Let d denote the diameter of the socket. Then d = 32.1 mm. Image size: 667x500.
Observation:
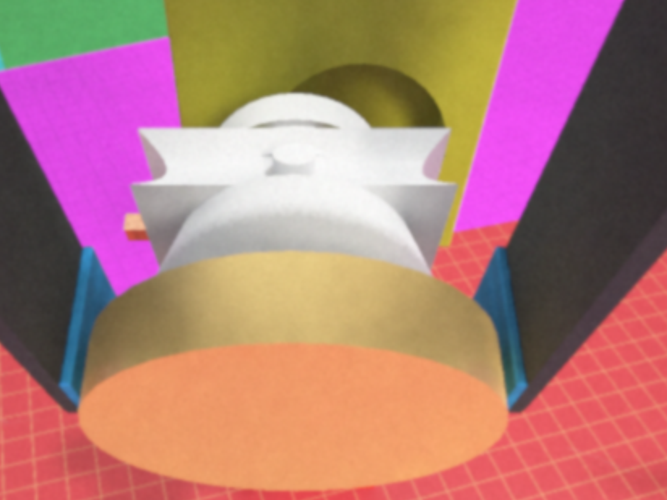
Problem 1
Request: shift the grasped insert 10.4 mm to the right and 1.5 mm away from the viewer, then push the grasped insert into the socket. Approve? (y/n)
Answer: No. Tilt the grasped insert's tail end 12° toward the viewer, pivoting on its tip. Then make that move, and slide it straight in.
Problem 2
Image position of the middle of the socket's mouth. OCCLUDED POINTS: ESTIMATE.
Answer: (354, 152)
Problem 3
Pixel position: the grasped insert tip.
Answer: (295, 160)
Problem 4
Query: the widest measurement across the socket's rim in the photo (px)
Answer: 183 px
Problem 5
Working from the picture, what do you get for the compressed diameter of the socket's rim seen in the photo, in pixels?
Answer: 158 px
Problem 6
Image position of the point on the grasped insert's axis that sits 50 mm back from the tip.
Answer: (294, 432)
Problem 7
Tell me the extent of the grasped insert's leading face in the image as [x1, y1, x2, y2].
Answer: [213, 94, 378, 212]
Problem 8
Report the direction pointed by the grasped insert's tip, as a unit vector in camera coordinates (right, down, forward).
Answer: [0.00, -0.91, 0.42]
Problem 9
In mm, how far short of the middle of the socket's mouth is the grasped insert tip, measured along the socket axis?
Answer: 3.6 mm
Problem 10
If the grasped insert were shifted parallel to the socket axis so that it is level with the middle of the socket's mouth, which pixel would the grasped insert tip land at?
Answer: (295, 148)
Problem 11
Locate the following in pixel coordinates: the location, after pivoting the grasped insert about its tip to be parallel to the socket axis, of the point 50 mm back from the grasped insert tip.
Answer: (293, 395)
